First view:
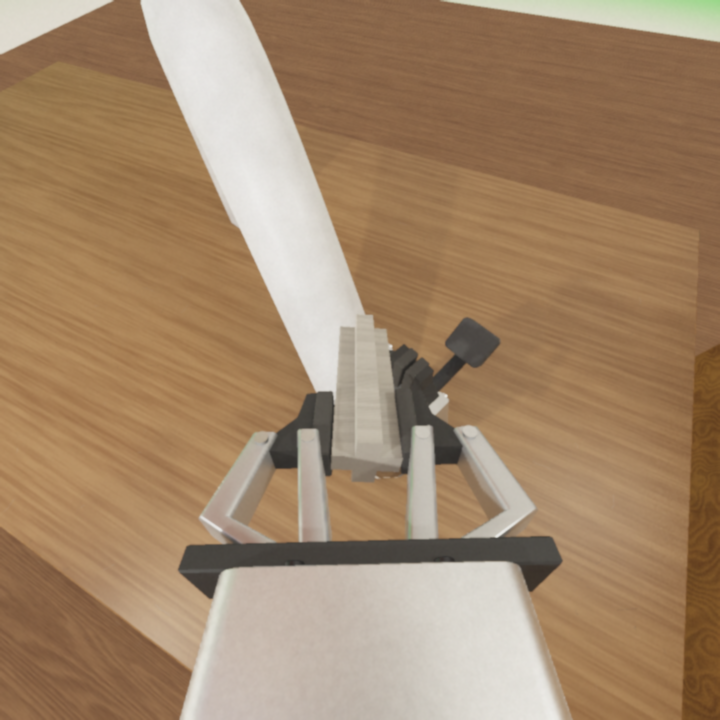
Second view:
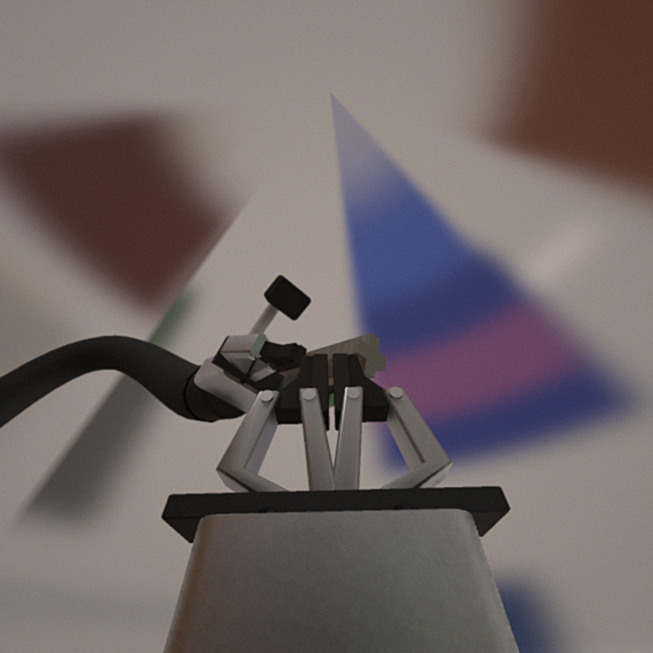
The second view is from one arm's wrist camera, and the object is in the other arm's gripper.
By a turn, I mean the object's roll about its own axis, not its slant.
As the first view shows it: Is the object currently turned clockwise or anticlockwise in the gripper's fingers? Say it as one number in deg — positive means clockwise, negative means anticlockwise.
7
